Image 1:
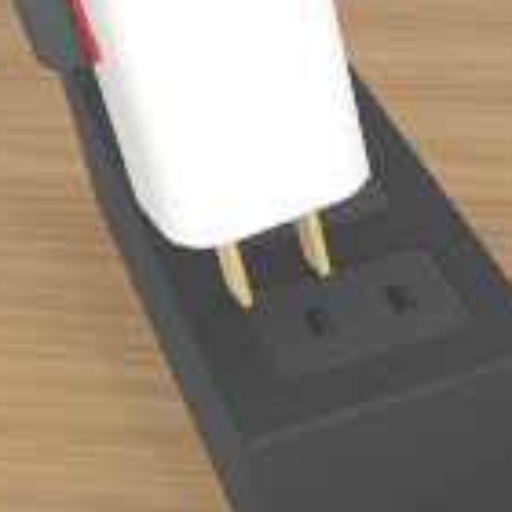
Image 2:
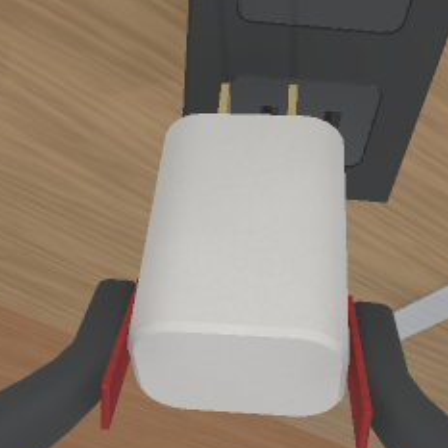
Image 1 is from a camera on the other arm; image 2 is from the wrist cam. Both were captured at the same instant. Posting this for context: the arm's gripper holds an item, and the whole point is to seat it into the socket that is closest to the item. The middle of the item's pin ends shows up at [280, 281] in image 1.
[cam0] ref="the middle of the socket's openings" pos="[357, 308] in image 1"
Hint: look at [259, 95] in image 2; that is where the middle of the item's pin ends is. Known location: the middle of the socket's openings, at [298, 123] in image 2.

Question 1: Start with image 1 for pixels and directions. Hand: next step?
Tilt the item's tail end 2.2° to the right, pivoting on its tip. Turn it 7.1° clockwise, as seen from its tail end. Move the item 10.4 mm to the right and 7.2 mm nearer to the camera. Then push it straight in.
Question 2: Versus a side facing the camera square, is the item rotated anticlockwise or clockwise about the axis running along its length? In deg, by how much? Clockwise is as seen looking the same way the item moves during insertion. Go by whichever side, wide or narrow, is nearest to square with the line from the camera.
15.0° anticlockwise
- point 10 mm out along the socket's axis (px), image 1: [347, 254]
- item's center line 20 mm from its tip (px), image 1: [250, 171]
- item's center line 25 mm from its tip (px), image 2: [251, 194]
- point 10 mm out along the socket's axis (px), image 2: [299, 159]
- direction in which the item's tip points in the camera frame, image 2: [0.10, -0.74, 0.67]
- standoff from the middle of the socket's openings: 2.3 mm
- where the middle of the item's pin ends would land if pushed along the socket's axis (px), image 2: [259, 87]
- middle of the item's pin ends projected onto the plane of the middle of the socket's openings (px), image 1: [282, 294]
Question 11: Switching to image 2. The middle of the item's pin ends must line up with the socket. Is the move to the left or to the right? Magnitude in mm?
7.6 mm right
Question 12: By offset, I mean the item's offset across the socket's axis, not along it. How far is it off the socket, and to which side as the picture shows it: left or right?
7.6 mm to the left
